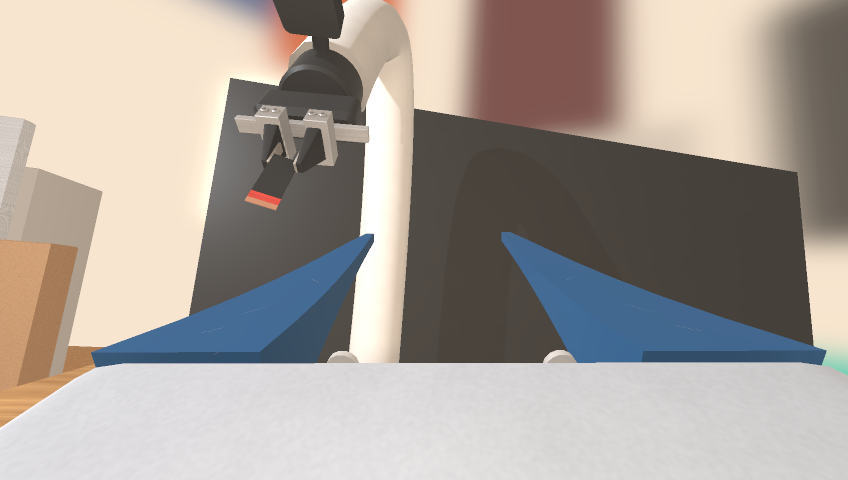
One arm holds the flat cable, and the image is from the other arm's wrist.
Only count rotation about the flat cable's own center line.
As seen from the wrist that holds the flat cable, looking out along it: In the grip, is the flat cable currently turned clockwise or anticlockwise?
Anticlockwise
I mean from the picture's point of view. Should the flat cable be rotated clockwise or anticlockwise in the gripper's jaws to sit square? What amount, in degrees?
19 degrees anticlockwise
